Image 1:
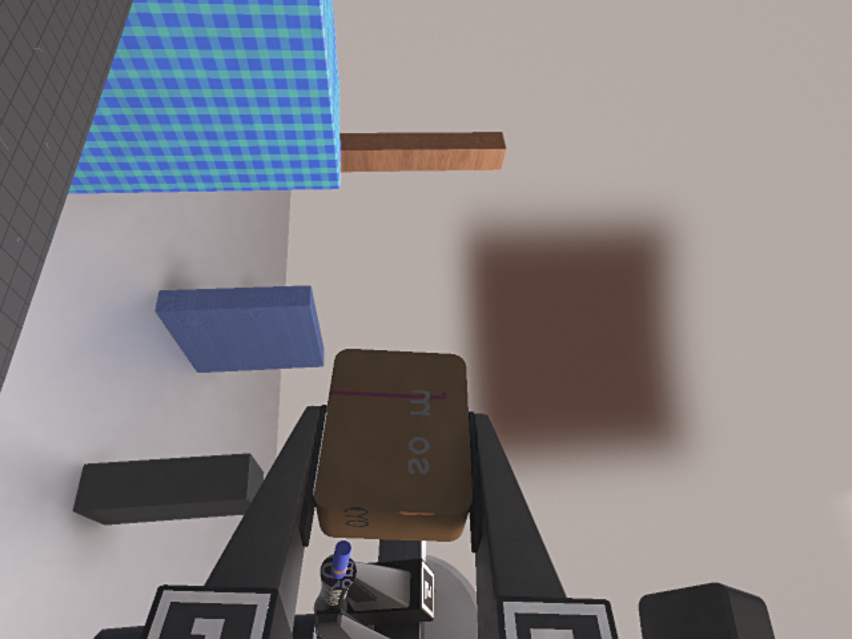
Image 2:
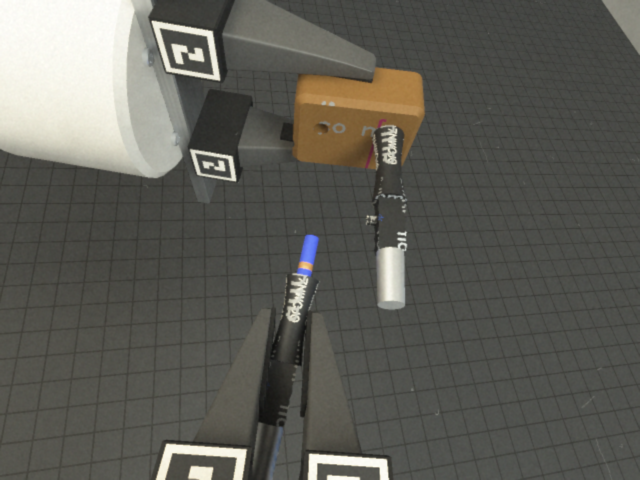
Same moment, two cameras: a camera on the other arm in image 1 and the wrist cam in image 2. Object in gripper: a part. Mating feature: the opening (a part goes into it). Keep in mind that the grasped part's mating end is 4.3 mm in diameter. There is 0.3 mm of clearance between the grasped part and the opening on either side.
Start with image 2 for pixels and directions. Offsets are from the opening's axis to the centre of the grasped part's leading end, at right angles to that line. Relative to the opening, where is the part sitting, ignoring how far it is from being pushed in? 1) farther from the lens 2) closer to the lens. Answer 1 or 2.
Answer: 1
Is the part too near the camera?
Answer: No
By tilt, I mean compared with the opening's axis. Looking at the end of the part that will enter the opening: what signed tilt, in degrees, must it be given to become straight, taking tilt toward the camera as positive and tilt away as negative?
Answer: -7°
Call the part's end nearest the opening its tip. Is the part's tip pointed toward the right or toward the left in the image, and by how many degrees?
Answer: Toward the right, 7°
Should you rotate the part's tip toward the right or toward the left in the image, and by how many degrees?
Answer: Toward the left, 7°
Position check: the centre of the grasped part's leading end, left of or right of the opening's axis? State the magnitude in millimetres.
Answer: 0.0 mm
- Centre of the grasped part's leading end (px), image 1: (343, 547)
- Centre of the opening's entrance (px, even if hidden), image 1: (408, 504)
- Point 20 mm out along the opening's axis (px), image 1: (405, 538)
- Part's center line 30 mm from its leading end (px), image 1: (332, 596)
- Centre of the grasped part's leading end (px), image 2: (312, 237)
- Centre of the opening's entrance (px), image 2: (320, 129)
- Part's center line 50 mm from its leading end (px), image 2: (274, 408)
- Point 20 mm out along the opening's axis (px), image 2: (316, 182)
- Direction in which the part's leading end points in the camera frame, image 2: [0.20, -0.92, 0.34]
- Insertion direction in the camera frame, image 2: [0.06, -0.89, 0.46]
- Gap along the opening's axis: 29.8 mm
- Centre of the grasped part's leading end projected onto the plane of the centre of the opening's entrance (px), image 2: (318, 160)
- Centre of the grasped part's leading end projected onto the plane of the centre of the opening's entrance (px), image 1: (337, 498)
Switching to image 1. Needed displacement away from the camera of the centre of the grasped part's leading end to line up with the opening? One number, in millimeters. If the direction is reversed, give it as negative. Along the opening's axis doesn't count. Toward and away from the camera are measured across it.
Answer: -1.9
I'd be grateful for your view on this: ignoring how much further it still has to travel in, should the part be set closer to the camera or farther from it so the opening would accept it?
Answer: closer
